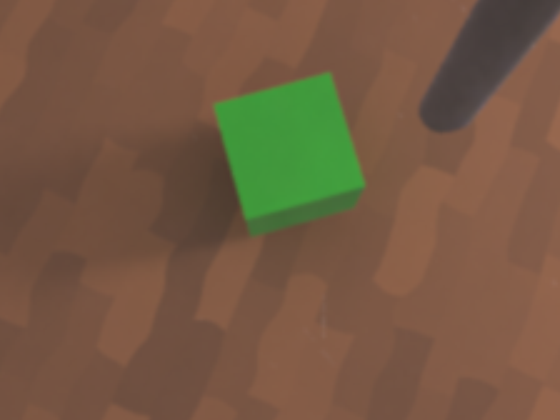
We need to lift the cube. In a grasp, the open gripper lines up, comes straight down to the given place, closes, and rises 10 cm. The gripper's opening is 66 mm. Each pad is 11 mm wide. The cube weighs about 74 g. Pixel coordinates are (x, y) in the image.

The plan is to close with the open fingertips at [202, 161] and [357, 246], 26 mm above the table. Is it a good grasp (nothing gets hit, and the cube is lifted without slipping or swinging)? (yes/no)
no
